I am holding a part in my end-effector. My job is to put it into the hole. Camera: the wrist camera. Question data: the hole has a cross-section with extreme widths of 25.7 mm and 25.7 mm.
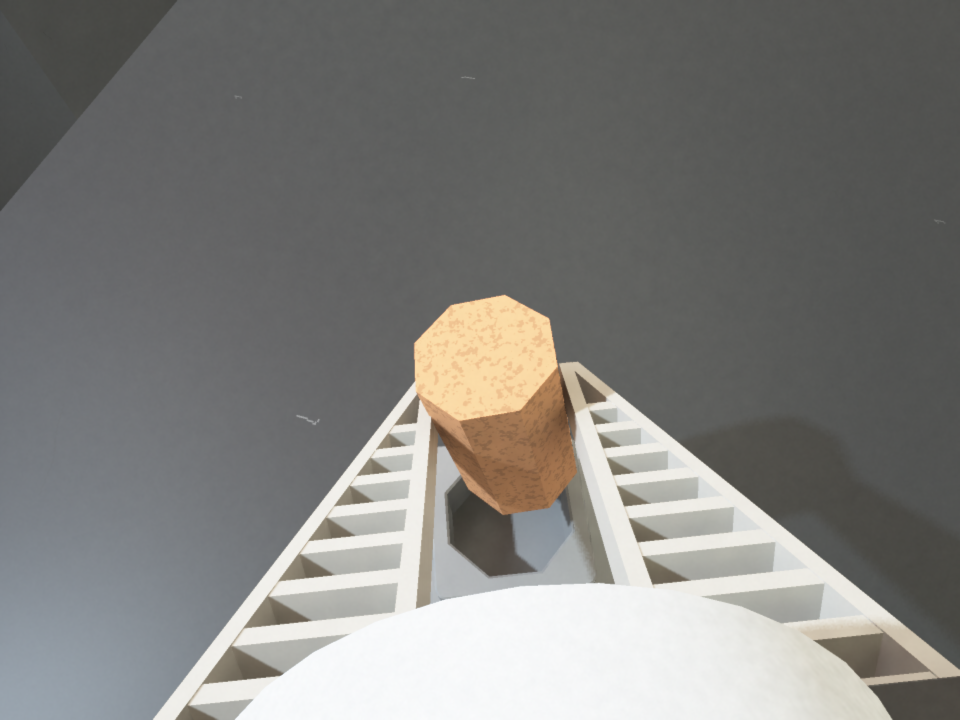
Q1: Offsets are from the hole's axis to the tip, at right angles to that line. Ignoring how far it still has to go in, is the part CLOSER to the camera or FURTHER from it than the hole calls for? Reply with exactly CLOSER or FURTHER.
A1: FURTHER

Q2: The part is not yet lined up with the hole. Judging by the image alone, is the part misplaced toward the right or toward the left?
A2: Toward the right

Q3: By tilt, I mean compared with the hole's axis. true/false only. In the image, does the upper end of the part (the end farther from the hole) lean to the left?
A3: true

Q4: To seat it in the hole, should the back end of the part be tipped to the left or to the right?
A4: right

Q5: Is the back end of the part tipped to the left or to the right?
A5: left

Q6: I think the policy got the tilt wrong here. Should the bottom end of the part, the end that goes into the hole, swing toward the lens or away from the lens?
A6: away

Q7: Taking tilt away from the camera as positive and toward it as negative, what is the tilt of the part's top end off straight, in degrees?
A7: +4°

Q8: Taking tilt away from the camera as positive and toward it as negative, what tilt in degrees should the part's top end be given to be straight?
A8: -4°
